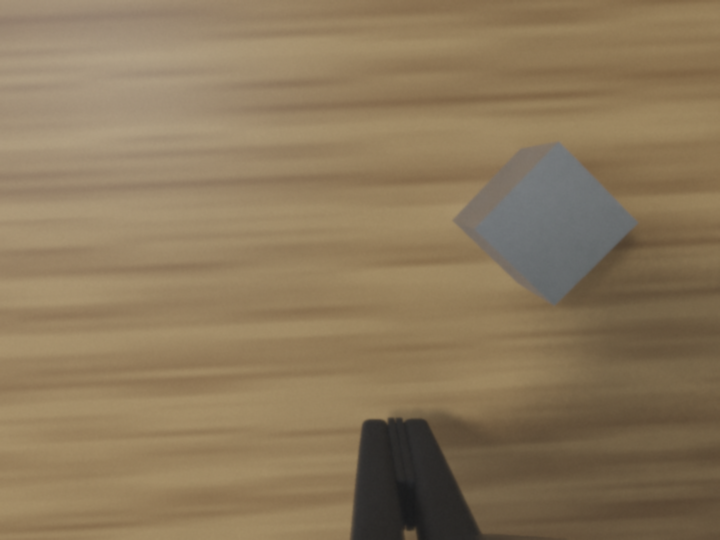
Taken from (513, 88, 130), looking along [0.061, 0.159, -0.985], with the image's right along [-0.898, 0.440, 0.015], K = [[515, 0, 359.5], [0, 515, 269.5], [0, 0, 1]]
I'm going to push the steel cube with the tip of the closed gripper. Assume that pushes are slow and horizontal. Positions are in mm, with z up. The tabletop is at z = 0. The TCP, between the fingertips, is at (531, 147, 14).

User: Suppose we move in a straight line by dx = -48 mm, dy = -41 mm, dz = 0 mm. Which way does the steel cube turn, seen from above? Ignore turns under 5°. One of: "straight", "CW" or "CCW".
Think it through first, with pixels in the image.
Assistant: The push goes from (394, 438) to (509, 195).
In the image, it goes mostly up.
The center of mass is at (535, 221). Projected to the push's height, it's at (539, 222).
The push's line passes left of the center of mass.
Pushing up, left of the center of mass, turns it clockwise.
Answer: CW

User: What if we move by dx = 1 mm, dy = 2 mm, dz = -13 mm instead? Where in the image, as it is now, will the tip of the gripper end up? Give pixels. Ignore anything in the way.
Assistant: (391, 423)

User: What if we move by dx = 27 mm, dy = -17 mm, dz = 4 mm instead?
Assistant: (260, 435)
